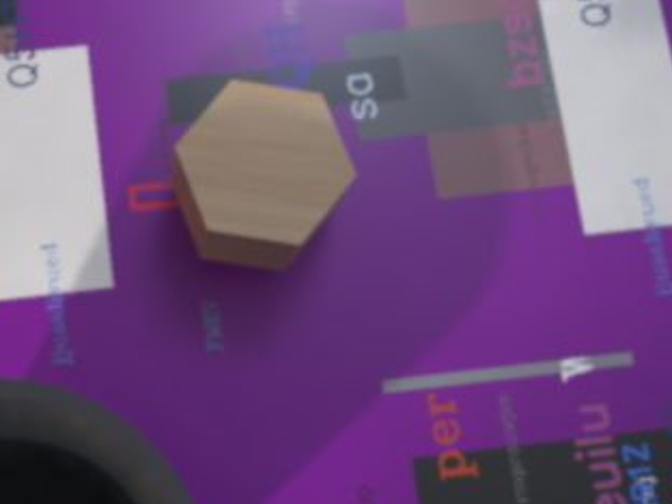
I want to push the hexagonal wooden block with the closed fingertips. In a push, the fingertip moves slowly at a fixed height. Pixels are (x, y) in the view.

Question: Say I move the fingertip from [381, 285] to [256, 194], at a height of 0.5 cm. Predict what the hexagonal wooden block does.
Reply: It slides along with almost no turn.
